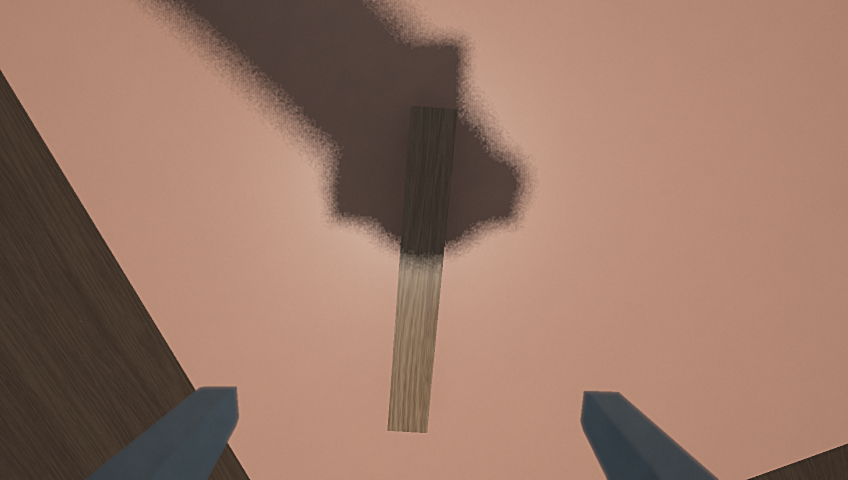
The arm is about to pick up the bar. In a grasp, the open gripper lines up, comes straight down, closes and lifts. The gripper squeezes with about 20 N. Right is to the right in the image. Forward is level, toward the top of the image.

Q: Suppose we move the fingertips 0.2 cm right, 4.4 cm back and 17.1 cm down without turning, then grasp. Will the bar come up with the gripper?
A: Yes.

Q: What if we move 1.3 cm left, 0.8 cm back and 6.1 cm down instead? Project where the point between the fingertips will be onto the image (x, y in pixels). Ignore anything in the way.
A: [375, 321]

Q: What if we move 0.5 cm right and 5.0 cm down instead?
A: [427, 310]

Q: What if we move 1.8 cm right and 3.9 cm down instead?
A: [475, 324]

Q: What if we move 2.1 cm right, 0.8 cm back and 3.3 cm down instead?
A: [489, 359]

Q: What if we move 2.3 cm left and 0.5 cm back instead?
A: [300, 425]

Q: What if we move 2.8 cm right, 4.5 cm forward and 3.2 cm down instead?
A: [522, 169]

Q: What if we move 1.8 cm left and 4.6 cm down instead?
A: [352, 316]

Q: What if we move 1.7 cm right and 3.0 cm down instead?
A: [475, 339]
